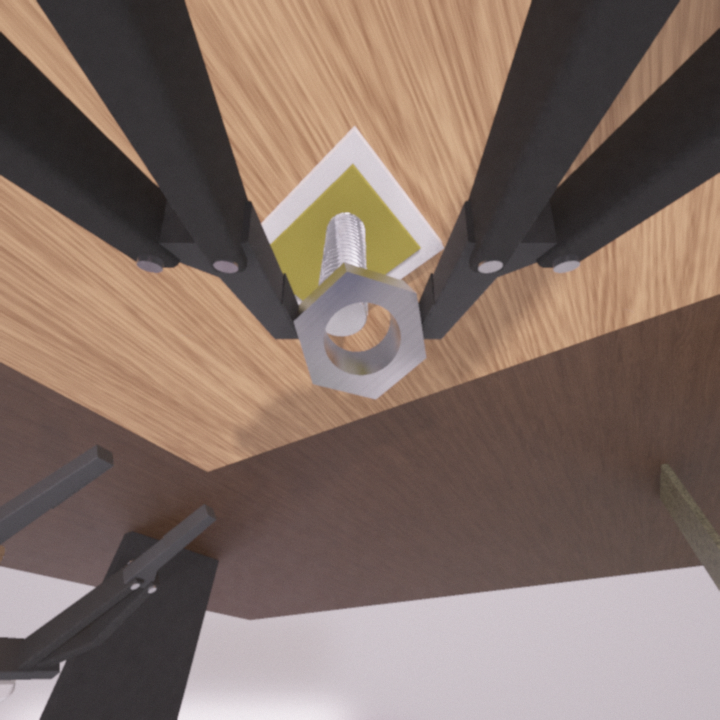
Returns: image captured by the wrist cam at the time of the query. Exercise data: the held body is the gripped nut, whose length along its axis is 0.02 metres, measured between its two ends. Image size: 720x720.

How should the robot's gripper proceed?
Tilt the gripped nut's back end 4 deg to the left and 21 deg further from the camera, pivoting on its leading end. Move the gripped nut 6.7 mm to the left and 12.7 mm further from the camera. Then slide it straight on.
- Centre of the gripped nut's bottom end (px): x=357, y=321
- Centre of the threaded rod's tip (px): x=340, y=317
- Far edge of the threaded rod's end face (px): x=340, y=336
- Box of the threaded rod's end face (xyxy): [316, 296, 365, 336]
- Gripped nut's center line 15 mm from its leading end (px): x=361, y=334
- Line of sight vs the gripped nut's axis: 18 deg
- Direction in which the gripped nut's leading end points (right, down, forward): [-0.08, -0.38, 0.92]

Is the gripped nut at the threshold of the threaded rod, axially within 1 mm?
No
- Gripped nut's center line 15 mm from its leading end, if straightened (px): x=357, y=348
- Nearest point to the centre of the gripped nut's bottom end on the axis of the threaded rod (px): x=339, y=345
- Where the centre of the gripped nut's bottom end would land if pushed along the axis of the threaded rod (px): x=357, y=293
